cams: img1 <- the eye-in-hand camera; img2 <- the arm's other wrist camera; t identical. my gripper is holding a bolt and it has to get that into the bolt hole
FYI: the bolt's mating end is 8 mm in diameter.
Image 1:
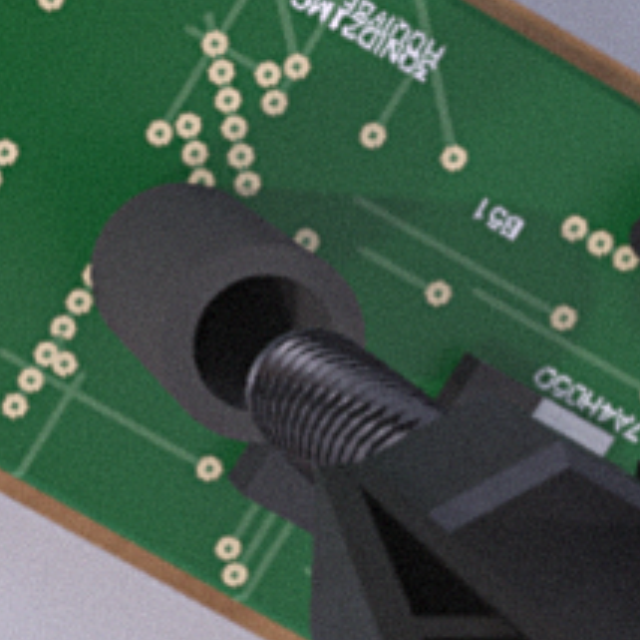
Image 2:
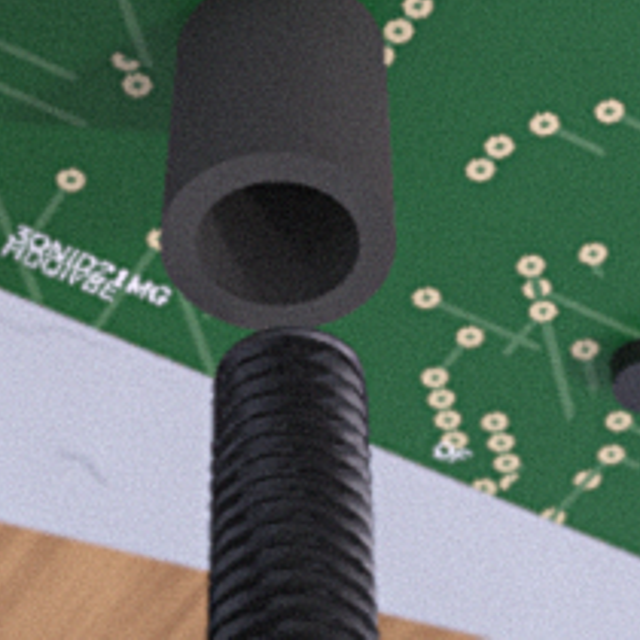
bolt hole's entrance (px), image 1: [263, 343]
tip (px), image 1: [309, 389]
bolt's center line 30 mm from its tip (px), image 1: [560, 604]
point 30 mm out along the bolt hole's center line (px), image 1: [485, 537]
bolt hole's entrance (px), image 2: [277, 244]
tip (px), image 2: [289, 376]
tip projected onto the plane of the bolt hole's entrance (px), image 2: [290, 248]
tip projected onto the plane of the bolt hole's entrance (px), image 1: [252, 339]

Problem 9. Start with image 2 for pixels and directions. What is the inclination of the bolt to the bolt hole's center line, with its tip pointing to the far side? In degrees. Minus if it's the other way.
-1.4

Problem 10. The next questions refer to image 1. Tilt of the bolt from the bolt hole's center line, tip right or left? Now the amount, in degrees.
right, 0.9°
